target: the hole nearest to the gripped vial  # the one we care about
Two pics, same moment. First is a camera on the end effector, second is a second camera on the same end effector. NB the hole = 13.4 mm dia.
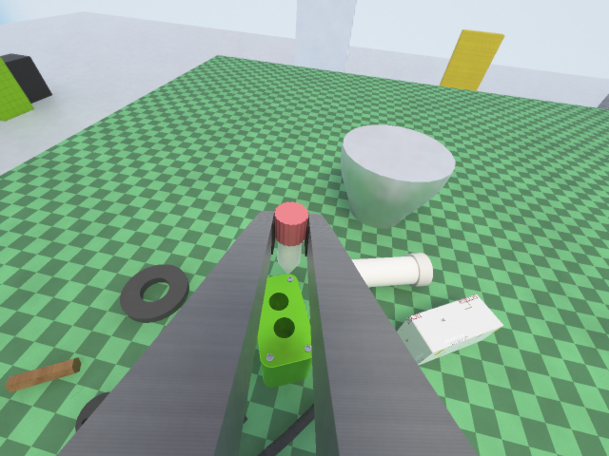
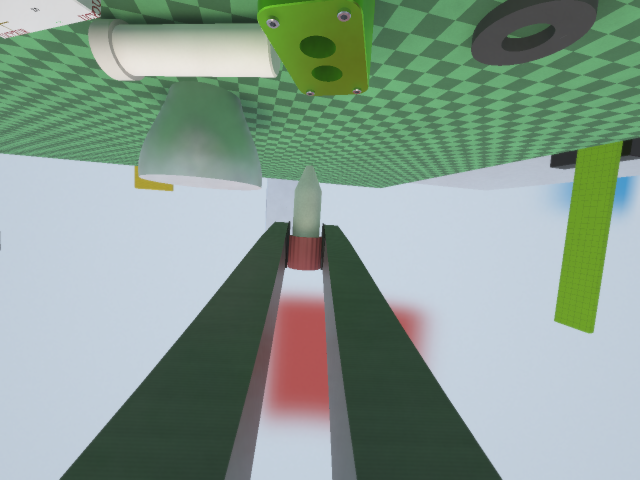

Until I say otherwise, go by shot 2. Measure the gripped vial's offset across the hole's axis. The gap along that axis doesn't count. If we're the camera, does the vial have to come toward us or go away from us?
away from us
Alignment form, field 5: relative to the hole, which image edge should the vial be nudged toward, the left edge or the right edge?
Right edge
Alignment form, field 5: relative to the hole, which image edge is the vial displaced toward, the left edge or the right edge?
Left edge
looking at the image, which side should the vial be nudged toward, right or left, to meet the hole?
right
